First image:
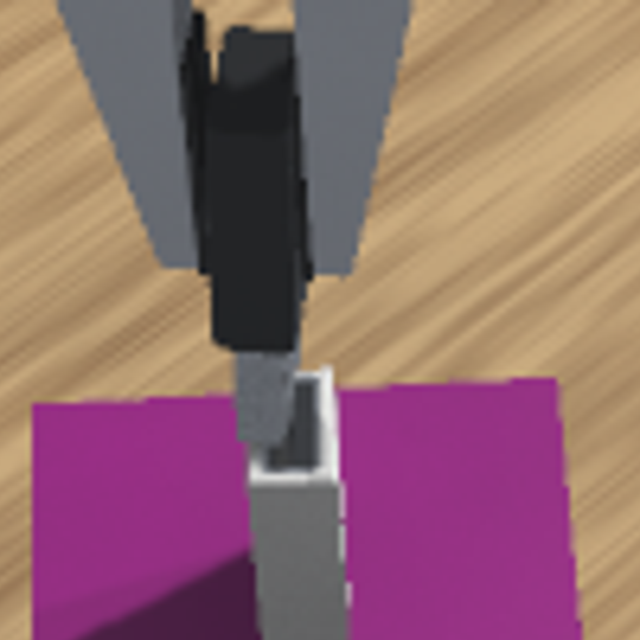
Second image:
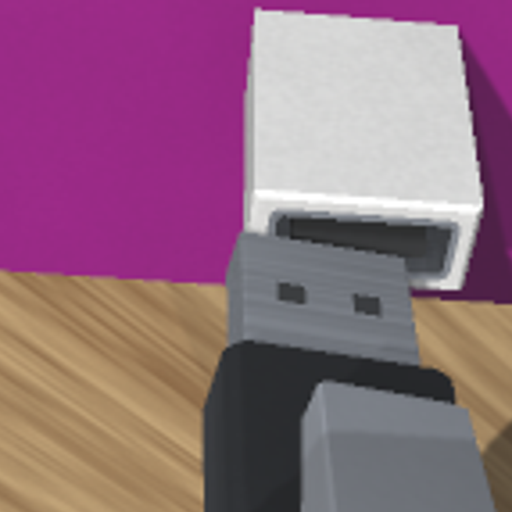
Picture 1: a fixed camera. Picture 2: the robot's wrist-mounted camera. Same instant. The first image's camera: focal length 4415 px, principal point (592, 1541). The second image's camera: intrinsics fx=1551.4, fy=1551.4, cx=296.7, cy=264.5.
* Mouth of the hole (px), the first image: (290, 424)
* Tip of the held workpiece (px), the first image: (269, 400)
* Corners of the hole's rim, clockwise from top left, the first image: (263, 382), (313, 379), (317, 467), (266, 470)
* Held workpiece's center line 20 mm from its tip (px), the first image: (261, 229)
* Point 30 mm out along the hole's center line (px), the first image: (267, 155)
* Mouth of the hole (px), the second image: (361, 245)
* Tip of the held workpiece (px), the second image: (315, 265)
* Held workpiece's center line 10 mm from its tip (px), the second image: (324, 369)
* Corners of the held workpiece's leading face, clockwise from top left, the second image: (240, 228), (405, 255), (386, 300), (224, 274)
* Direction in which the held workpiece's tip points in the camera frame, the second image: [-0.05, -0.68, 0.73]
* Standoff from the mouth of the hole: 0.4 mm
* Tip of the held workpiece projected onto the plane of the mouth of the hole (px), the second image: (315, 261)
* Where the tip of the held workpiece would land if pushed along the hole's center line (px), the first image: (269, 404)
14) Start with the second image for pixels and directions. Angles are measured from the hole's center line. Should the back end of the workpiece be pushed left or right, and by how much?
Left, 2°
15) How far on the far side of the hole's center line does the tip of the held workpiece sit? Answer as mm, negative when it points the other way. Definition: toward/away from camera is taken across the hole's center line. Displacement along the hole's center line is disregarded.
1.3
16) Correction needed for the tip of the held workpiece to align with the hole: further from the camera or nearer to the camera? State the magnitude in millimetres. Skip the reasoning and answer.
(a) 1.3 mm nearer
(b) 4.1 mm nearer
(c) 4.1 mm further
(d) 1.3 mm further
a
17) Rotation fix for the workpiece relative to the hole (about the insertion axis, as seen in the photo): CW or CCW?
CCW
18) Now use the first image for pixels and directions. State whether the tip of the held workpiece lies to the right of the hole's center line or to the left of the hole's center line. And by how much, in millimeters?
1.8 mm left
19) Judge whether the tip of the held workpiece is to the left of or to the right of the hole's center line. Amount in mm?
1.8 mm left
